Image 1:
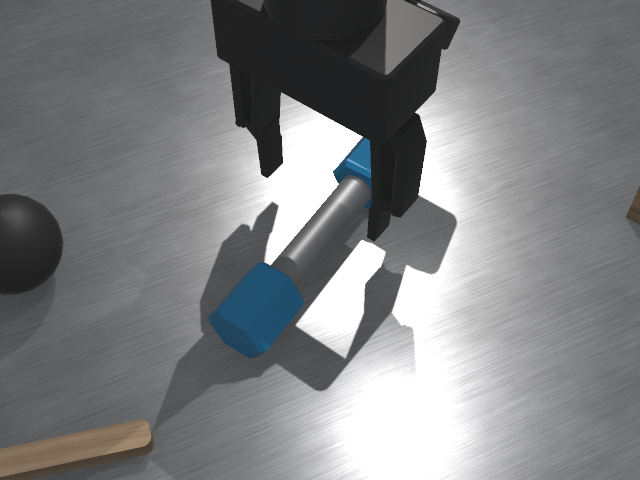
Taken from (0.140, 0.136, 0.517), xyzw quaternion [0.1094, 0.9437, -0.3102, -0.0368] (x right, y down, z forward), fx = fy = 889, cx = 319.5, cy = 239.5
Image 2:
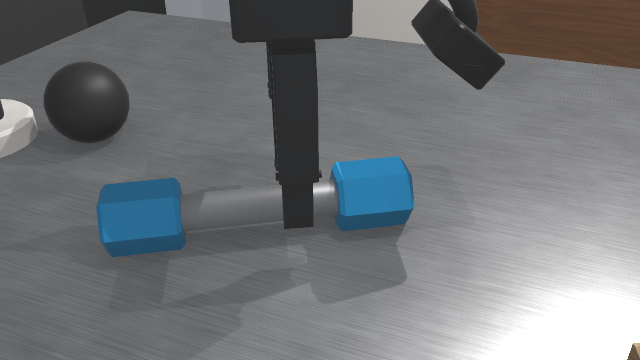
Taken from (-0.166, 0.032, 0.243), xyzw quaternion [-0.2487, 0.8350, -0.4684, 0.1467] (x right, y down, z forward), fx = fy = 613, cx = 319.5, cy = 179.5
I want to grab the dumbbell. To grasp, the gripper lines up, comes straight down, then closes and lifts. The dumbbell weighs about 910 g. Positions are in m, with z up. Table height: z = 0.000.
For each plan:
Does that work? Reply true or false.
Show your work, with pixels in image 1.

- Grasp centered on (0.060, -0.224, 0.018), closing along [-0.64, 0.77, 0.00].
Open fingertips: (264, 208) and (364, 269)
Their height above the table: 0.018 m
Way in: clear.
The fingers overlap it by 0.014 m from their tips.
Width at the pads: 0.024 m
Once gripped, the pads press on it head-on.
Weight: about 910 g
Center of mass: (319, 233), 0.005 m horizontally from the middle of where it's gripped
The pads can hold that.
Answer: true
